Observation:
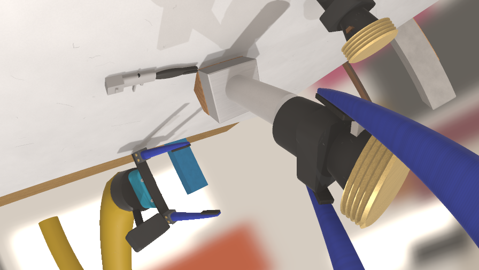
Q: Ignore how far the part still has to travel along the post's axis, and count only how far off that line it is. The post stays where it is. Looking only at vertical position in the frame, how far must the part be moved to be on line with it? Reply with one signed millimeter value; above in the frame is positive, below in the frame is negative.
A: +4 mm
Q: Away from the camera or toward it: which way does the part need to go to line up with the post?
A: away
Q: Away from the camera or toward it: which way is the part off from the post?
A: toward
